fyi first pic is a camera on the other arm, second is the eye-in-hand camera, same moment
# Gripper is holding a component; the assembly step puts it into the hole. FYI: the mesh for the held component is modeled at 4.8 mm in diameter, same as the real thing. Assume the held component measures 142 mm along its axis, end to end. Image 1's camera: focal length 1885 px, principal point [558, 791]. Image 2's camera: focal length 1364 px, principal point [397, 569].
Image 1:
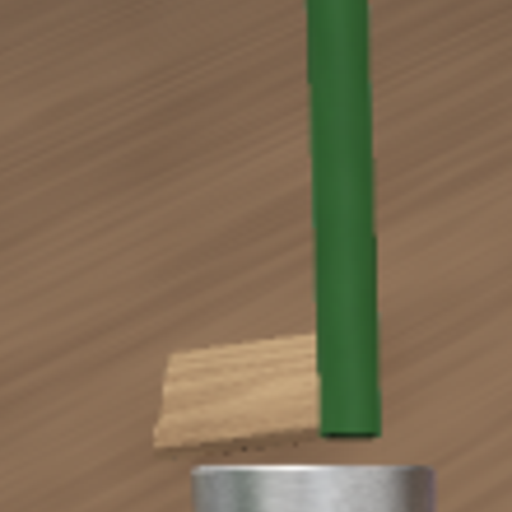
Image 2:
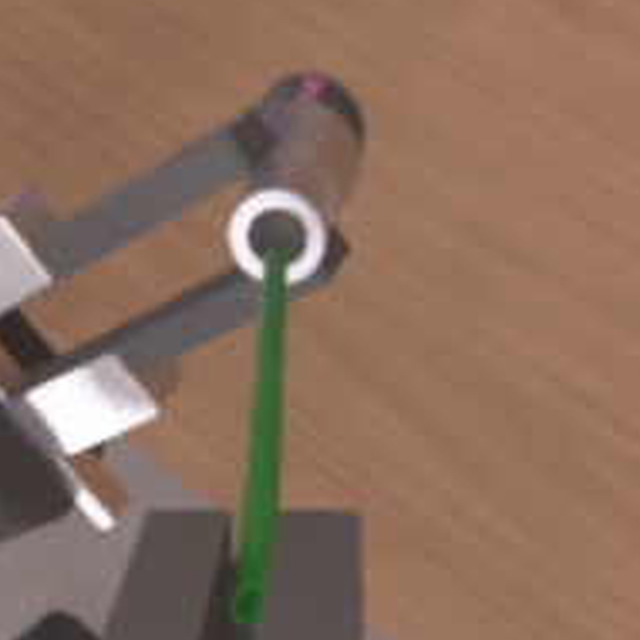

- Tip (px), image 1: [350, 436]
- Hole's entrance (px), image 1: [314, 466]
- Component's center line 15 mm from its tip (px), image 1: [344, 242]
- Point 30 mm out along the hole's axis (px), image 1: [302, 72]
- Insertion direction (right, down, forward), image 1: [0.01, 0.99, 0.16]
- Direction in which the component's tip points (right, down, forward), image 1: [0.03, 1.00, 0.05]
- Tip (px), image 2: [275, 262]
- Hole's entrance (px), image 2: [277, 238]
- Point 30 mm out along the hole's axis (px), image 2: [261, 291]
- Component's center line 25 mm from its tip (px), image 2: [273, 297]
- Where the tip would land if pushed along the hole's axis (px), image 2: [276, 258]
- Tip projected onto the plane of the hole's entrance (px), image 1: [351, 465]

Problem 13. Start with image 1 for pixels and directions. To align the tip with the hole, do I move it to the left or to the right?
Left

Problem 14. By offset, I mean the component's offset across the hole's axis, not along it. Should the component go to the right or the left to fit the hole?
It should go to the left.

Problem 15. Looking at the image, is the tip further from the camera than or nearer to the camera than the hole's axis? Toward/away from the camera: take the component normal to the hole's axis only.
Nearer

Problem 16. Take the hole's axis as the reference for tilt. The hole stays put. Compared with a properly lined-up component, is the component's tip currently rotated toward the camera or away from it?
The tip is rotated 6° toward the camera.

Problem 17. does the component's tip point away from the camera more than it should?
no
